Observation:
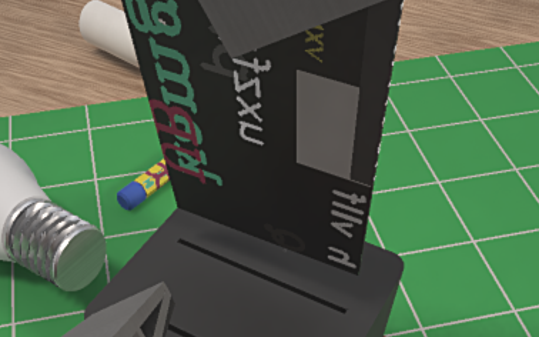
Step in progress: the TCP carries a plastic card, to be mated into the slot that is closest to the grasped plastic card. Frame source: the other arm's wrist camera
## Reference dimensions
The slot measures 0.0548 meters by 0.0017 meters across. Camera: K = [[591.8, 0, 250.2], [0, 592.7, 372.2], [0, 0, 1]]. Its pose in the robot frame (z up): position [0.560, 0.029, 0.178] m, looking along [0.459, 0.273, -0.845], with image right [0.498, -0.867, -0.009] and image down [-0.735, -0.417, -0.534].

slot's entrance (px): (258, 273)
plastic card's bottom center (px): (264, 239)
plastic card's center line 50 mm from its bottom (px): (251, 74)
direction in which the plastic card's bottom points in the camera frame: [0.07, 0.43, 0.90]
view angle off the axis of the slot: 42°
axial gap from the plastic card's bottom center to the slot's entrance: 13.2 mm
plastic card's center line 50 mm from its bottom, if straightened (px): (267, 53)
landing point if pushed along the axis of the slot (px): (264, 273)
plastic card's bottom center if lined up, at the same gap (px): (258, 240)
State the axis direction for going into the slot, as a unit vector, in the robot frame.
[0.00, 0.00, -1.00]
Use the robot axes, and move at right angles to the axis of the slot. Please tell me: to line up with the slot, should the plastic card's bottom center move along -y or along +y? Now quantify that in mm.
+y, 1.4 mm
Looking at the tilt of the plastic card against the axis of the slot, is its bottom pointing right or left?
right
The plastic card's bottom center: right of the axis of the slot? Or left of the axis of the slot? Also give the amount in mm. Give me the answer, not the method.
right, 1.7 mm
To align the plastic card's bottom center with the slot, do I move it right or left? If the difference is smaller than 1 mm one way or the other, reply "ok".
left
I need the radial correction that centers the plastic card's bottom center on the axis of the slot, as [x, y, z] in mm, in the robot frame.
[-1.0, 1.4, 0.0]
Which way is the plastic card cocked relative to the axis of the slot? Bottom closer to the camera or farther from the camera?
farther
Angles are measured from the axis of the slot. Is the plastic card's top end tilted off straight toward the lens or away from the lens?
Toward the lens, 7 degrees.
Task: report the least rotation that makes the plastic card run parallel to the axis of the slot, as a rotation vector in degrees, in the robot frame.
[0, 8, 0]
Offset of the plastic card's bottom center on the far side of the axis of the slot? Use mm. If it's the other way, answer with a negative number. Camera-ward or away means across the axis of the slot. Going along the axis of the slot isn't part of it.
0.2
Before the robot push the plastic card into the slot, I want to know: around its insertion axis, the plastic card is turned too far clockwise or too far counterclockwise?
Too far counterclockwise
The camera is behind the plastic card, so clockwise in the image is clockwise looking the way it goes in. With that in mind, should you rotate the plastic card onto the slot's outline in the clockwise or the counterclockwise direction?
Rotate it in the clockwise direction.
